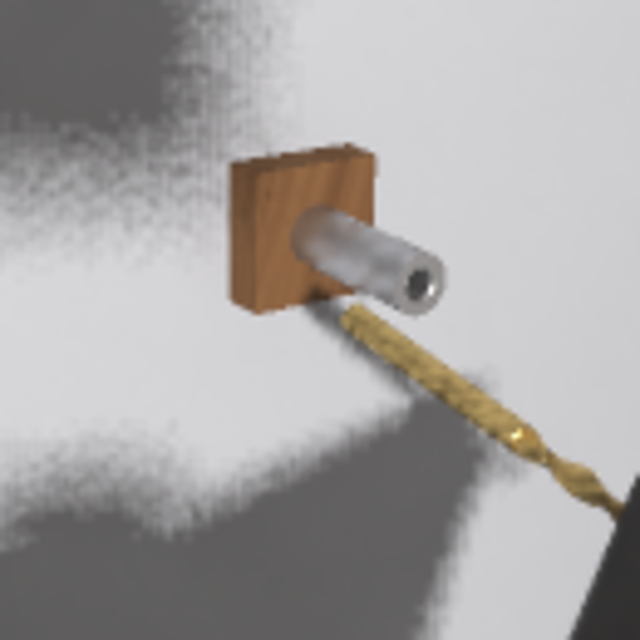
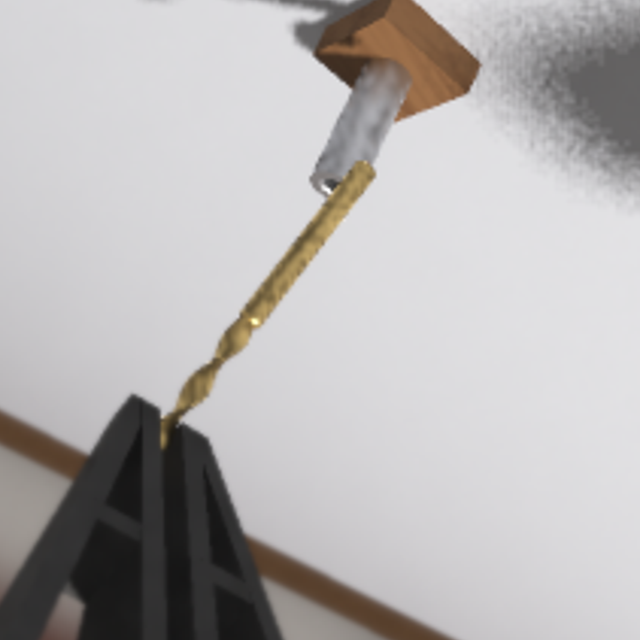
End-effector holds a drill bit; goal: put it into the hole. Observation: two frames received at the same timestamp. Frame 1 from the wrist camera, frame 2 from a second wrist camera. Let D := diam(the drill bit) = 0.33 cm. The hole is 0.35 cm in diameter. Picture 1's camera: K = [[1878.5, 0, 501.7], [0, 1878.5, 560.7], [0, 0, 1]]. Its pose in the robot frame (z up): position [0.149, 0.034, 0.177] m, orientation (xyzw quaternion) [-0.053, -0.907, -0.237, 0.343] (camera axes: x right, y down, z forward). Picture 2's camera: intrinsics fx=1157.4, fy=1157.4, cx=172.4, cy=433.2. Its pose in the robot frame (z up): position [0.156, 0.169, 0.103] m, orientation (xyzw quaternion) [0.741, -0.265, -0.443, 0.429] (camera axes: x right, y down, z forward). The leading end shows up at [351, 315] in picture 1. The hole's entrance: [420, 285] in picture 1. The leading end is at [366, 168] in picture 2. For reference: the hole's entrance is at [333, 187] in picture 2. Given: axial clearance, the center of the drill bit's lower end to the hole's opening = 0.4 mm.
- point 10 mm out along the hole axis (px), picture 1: [479, 313]
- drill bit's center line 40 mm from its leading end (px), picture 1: [615, 507]
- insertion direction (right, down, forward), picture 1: [-0.65, -0.39, 0.65]
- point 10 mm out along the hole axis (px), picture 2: [304, 247]
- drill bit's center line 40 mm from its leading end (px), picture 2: [187, 401]
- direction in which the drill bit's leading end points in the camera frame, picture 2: [0.59, -0.77, 0.25]
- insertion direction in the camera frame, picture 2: [0.43, -0.87, 0.24]
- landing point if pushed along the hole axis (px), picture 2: [367, 165]
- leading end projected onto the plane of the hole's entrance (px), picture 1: [349, 314]
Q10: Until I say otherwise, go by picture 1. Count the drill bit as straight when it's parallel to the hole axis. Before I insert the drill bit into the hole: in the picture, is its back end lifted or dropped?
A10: Dropped
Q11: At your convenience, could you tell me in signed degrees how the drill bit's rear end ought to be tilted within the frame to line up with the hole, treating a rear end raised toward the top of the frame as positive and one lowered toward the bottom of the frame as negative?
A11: +6.8°
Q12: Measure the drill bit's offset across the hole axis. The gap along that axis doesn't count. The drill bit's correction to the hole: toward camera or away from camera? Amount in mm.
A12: Away from camera, 7 mm.
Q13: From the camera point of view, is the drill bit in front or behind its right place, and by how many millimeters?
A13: In front, 7 mm
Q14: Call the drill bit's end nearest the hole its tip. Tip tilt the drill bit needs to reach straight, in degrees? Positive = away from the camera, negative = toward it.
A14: +8.6°
